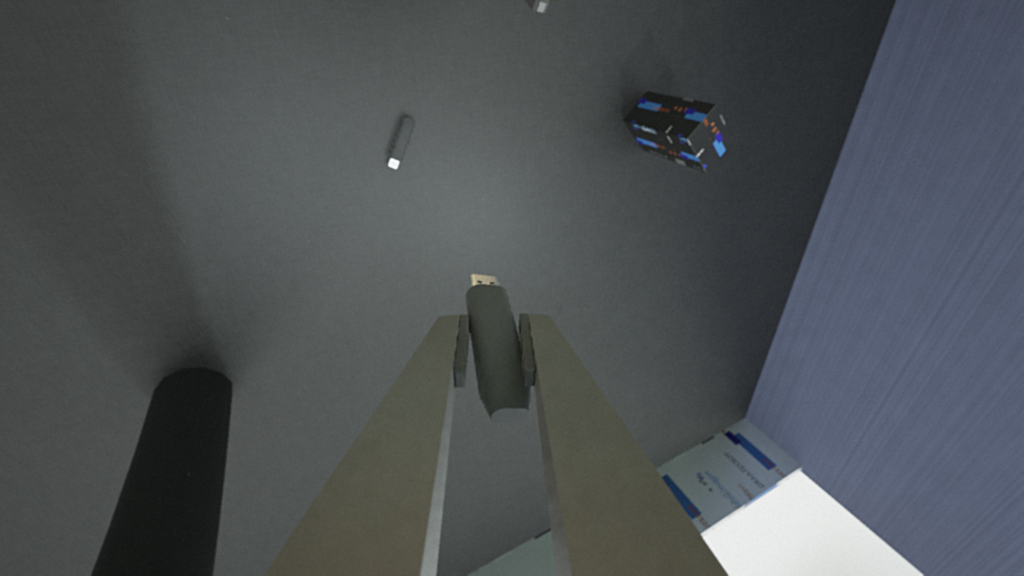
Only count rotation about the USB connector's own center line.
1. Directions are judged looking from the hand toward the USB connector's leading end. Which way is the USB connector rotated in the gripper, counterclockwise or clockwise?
Clockwise
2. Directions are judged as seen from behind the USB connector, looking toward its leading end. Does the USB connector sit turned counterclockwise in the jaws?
No
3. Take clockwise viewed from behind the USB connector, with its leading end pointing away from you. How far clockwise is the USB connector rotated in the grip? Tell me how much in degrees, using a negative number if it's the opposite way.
15.7
